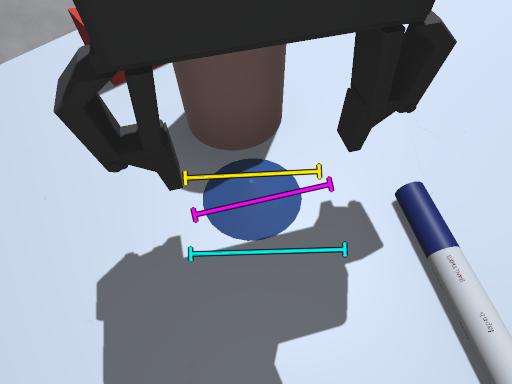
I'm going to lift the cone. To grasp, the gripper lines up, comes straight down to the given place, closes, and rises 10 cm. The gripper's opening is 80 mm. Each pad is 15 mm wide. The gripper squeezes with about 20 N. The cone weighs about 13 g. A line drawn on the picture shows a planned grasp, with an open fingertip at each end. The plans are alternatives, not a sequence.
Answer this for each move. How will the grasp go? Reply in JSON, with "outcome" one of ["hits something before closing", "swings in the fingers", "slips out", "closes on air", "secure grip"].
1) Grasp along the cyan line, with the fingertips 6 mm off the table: {"outcome": "closes on air"}
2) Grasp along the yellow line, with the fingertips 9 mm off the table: {"outcome": "slips out"}
